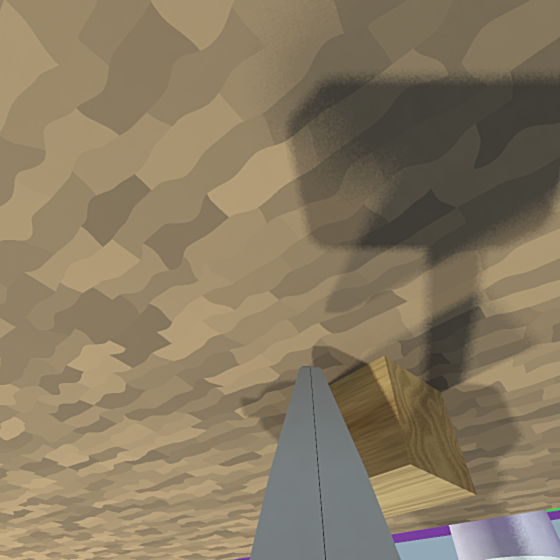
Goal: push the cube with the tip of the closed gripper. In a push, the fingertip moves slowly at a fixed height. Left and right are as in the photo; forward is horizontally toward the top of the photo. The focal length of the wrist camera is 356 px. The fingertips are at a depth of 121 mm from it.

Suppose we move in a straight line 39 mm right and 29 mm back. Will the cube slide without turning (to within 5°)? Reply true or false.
false

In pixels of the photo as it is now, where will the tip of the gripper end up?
[403, 413]

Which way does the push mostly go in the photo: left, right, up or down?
right

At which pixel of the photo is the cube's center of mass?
[384, 439]

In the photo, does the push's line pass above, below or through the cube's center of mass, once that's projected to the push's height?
Above it

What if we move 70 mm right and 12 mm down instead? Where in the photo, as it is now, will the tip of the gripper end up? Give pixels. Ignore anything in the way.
[501, 342]

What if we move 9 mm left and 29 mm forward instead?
[283, 309]

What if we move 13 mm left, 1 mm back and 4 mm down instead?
[271, 360]

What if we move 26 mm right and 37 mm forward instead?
[414, 292]

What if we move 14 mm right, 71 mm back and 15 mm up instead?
[333, 490]
